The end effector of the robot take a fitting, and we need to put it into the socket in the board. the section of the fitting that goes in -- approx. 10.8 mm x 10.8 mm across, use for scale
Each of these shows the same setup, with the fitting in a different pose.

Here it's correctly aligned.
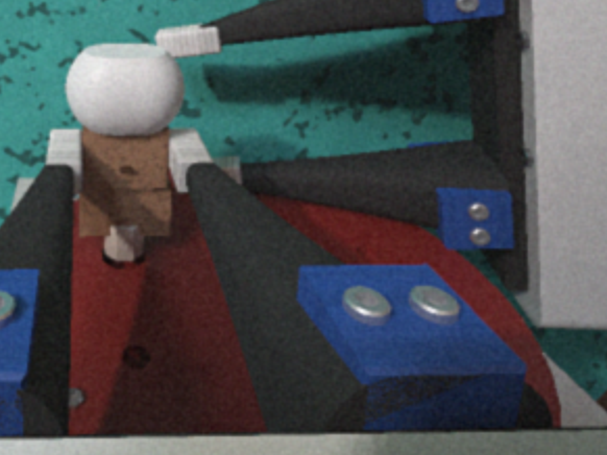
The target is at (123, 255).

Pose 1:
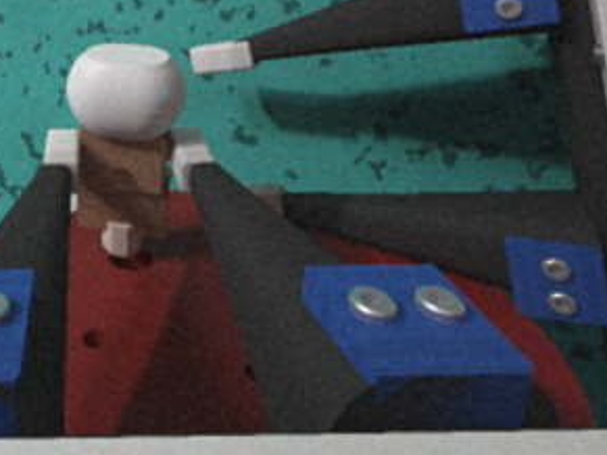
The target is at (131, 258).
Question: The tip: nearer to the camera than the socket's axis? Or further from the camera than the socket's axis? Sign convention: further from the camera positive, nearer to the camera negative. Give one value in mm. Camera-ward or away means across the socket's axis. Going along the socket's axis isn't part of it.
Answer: +0.8
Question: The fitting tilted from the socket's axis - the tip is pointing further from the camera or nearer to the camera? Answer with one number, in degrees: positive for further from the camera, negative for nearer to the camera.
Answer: +11
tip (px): (122, 243)
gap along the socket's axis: 3.9 mm

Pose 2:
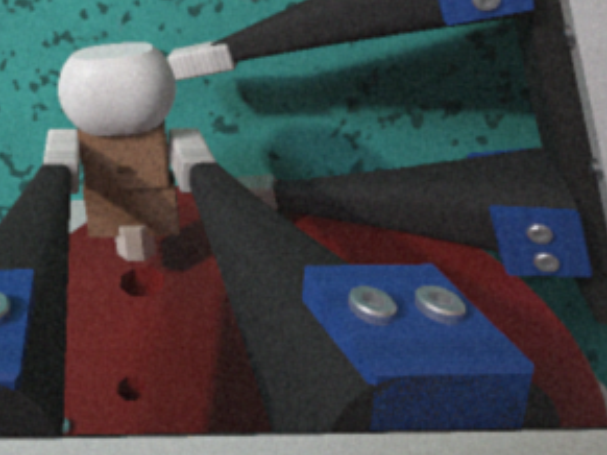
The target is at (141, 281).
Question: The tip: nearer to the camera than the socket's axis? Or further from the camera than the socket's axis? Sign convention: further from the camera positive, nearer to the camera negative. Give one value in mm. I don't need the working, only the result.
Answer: +0.1
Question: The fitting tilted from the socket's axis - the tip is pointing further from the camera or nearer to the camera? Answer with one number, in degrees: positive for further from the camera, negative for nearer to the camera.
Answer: 0
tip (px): (137, 249)
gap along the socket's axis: 10.1 mm

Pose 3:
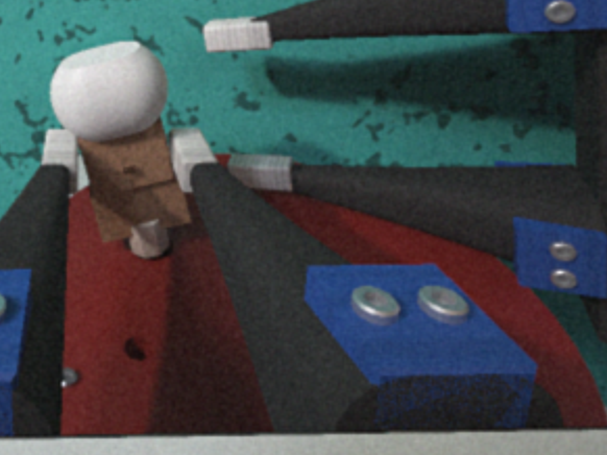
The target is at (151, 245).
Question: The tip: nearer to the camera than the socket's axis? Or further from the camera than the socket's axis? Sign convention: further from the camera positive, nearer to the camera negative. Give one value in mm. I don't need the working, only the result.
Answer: -1.7
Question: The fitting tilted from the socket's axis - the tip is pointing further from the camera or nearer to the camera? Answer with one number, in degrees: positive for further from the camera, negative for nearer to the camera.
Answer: -1
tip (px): (150, 244)
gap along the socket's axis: 1.4 mm

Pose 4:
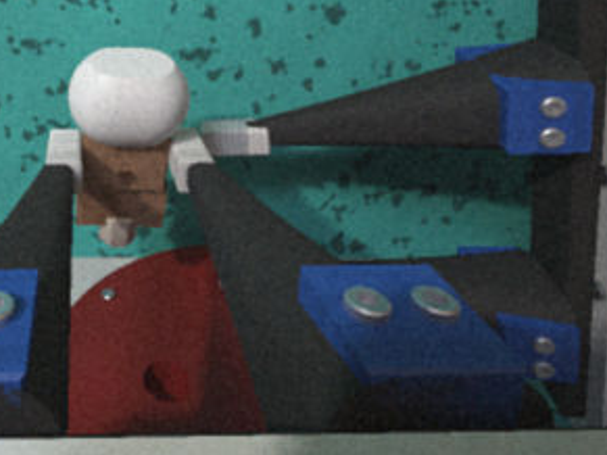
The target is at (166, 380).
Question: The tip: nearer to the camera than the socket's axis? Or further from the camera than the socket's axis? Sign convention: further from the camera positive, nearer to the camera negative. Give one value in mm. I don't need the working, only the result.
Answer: +21.5
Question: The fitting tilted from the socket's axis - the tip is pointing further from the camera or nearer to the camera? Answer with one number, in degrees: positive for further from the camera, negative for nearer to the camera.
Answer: +12
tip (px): (117, 233)
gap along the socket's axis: 28.6 mm

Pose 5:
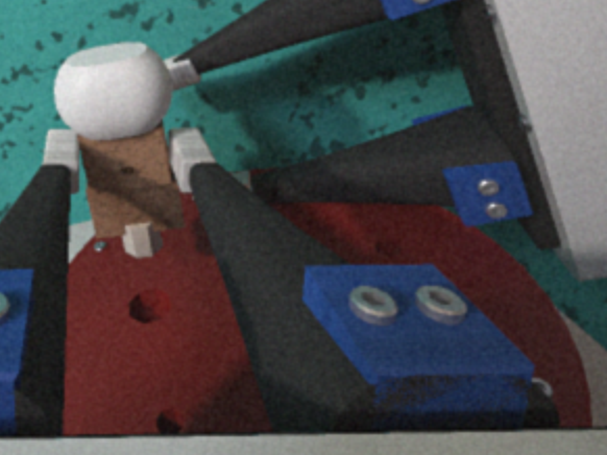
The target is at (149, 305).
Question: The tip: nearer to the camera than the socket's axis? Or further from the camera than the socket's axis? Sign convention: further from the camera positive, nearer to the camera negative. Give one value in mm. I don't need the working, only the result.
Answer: +1.3
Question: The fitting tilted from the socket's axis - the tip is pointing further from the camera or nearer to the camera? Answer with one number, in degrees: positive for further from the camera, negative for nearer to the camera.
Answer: 0
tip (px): (144, 244)
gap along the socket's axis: 19.3 mm

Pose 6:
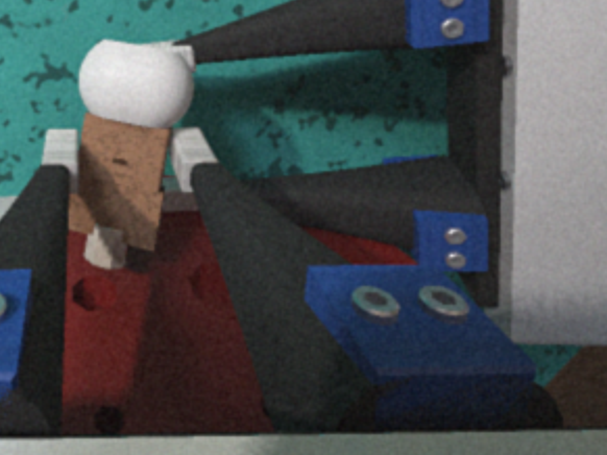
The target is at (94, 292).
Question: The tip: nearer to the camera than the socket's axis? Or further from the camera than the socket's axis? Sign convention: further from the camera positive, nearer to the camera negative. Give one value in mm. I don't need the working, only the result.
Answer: +2.0
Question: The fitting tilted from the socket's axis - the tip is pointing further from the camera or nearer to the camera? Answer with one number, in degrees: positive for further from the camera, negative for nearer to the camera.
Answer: -18
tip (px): (105, 260)
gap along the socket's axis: 8.9 mm

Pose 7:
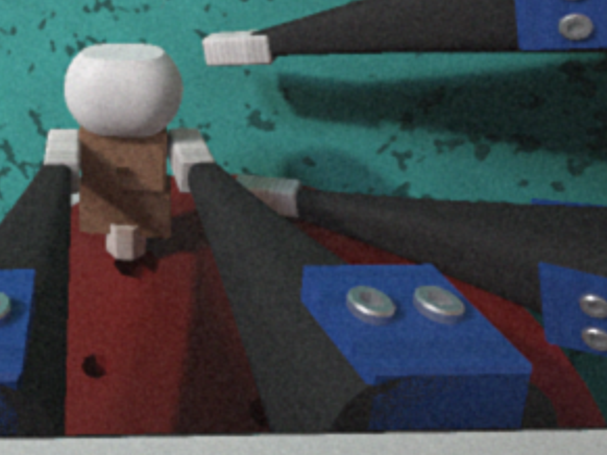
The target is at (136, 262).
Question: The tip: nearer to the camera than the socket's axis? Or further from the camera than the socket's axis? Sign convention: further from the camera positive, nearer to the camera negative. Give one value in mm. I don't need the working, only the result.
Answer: +3.5
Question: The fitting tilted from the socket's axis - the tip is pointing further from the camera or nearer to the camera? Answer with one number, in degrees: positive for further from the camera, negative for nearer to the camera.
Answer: 0
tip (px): (126, 247)
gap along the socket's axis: 2.2 mm
